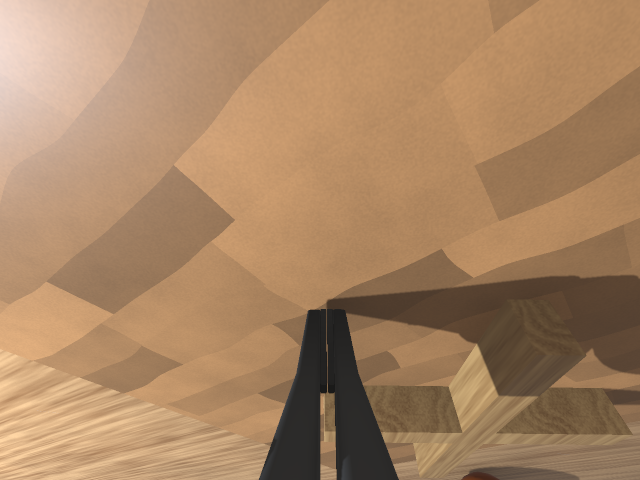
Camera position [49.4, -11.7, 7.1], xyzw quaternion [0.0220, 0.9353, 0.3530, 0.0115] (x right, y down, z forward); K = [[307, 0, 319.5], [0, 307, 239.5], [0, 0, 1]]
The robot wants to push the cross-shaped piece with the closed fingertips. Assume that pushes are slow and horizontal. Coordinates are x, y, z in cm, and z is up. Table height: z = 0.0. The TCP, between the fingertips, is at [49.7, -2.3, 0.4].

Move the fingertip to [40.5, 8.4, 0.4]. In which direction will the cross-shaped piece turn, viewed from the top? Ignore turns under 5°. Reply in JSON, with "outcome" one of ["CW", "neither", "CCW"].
{"outcome": "neither"}
